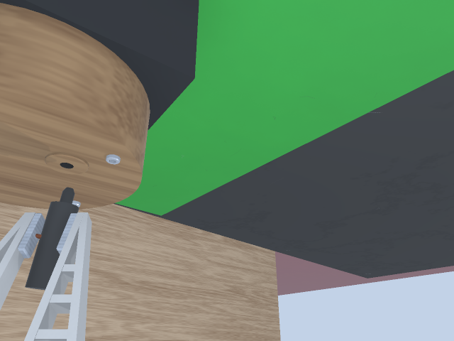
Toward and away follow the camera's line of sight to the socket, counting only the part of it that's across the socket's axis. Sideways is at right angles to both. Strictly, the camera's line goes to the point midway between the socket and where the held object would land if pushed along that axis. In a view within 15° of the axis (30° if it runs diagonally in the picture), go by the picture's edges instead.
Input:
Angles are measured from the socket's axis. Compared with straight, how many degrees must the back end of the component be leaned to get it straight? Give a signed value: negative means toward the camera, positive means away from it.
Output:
-6°
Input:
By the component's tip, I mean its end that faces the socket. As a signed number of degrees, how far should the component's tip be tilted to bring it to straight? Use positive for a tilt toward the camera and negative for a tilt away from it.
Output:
-6°
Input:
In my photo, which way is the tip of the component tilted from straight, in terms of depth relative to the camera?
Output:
Toward the camera
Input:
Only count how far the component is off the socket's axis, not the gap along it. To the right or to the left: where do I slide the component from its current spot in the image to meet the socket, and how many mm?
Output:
To the left, 3 mm
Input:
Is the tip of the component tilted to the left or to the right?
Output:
The tip is tilted to the right.
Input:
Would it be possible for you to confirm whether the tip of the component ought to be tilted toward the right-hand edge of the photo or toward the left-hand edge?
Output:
It ought to be tilted toward the left-hand edge.
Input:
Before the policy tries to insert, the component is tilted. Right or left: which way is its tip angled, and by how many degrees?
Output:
Right, 3 degrees
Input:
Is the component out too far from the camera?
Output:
No
